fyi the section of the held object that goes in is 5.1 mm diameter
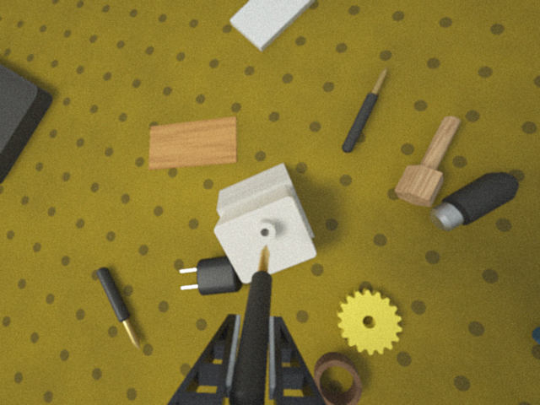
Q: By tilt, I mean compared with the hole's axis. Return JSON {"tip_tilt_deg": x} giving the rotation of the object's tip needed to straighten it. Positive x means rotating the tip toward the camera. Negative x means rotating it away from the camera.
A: {"tip_tilt_deg": -4}
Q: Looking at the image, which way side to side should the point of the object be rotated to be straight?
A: Left
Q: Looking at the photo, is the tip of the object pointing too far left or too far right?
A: It's pointing too far right.
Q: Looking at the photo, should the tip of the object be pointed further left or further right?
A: It should be pointed further left.
